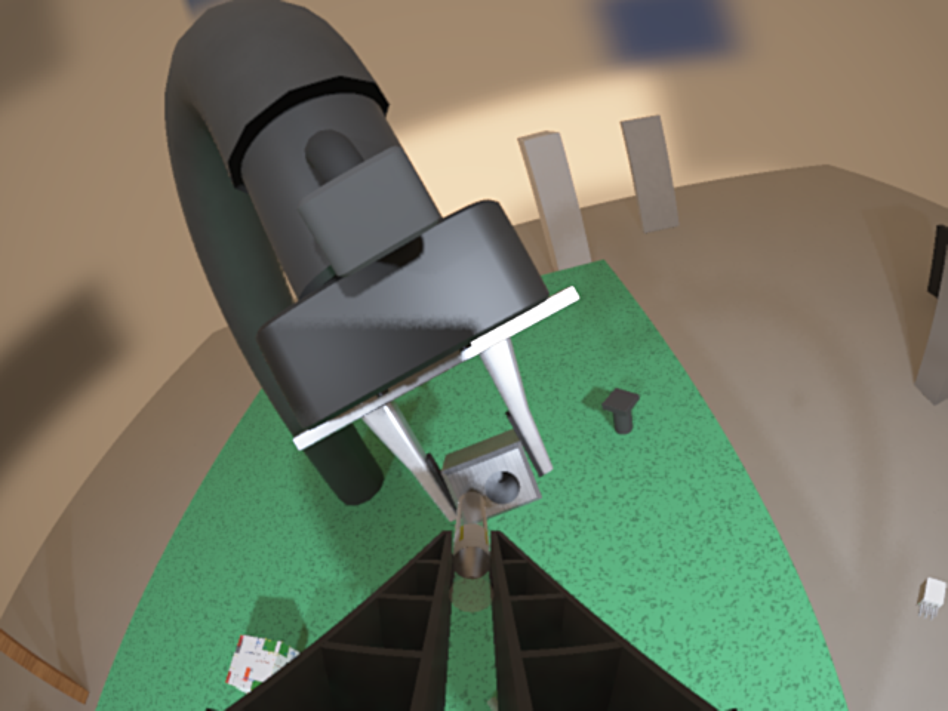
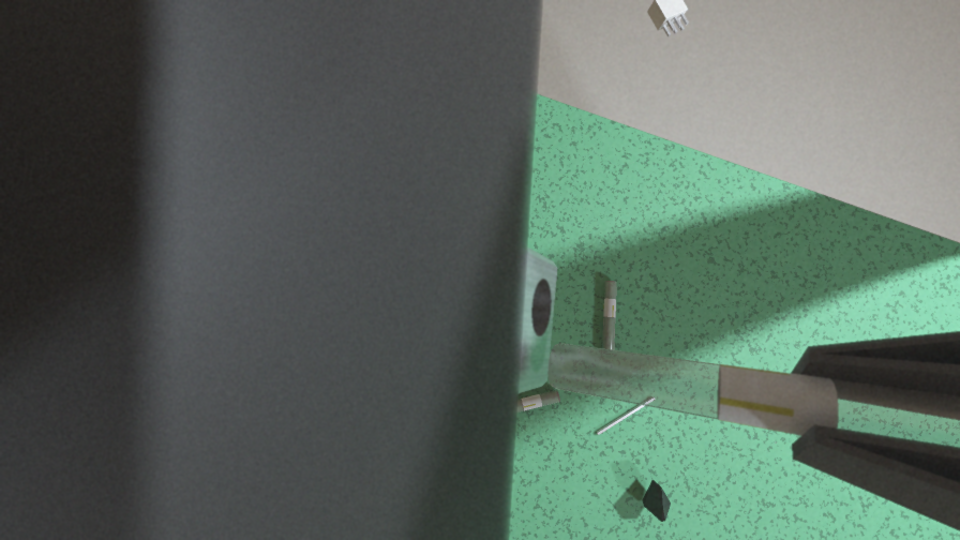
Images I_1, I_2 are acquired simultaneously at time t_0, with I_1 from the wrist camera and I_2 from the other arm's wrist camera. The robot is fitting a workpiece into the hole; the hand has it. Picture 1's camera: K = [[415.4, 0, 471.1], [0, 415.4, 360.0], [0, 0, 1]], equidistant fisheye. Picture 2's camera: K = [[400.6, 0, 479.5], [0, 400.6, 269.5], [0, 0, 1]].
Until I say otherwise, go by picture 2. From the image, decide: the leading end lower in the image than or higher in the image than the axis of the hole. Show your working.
Leading end at (554, 365), hole at (542, 307)
Gap along the axis ≈ 4.2 mm
Pushed straight in, it lands at (537, 362)
Its miss has a component of 55.0 px down in the image
Scale that way ≈ 4.22 px/mm
Offset = 55.0 / 4.22 = 13.0 mm
Final answer: lower
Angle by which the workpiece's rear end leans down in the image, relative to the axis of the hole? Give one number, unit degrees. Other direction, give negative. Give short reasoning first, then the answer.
Leading end at (554, 365)
50 mm back along its center line: (833, 410)
If it were straight, that would be at (833, 410)
The difference has a component of 0.1 px up in the image
At about 5.96 px/mm, that's 0.1 / 5.96 = 0.0 mm
Its rear end leans asin(0.0 / 50) = 0° that way
Final answer: 0
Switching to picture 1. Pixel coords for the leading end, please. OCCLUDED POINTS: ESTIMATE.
(471, 503)
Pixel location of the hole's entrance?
(502, 487)
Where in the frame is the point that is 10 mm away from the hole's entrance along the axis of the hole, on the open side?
(504, 495)
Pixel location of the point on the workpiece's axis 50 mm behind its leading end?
(471, 564)
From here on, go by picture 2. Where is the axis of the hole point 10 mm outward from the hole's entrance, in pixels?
(583, 311)
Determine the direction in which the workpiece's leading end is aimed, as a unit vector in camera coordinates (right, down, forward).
[-0.88, -0.04, 0.48]
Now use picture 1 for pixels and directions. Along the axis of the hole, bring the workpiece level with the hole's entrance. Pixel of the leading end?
(471, 499)
